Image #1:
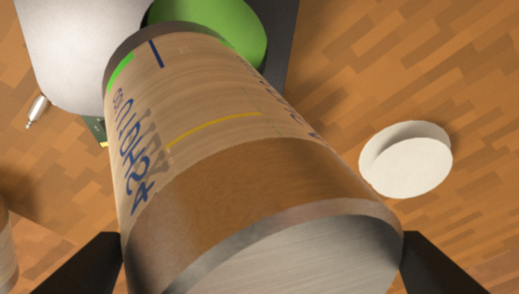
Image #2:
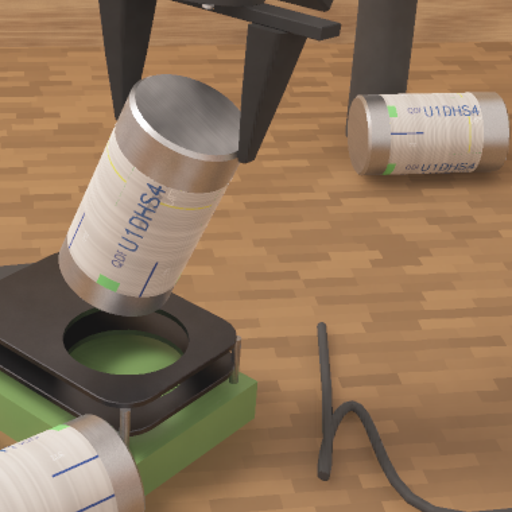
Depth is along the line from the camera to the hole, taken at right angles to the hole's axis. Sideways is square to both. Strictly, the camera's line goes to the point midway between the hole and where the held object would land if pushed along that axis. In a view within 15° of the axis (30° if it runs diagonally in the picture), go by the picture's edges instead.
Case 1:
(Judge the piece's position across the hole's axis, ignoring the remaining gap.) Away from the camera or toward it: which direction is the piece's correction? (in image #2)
Toward the camera.
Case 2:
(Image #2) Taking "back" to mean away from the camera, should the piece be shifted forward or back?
forward
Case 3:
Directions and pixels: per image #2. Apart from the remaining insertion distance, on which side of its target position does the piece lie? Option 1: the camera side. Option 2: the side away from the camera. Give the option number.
2
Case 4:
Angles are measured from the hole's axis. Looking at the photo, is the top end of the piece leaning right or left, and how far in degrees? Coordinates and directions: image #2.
Right, 18°
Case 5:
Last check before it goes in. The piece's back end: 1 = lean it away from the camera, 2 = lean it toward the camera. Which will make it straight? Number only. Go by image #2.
1
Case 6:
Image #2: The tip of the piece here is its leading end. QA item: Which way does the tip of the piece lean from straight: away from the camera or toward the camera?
The tip leans 12° away from the camera.
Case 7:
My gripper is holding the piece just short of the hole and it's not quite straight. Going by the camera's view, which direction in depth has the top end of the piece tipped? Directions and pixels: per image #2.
Toward the camera
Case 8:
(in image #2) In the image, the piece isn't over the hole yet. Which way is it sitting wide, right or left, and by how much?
Left, 7 mm
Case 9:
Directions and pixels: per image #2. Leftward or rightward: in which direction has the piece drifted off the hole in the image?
Leftward
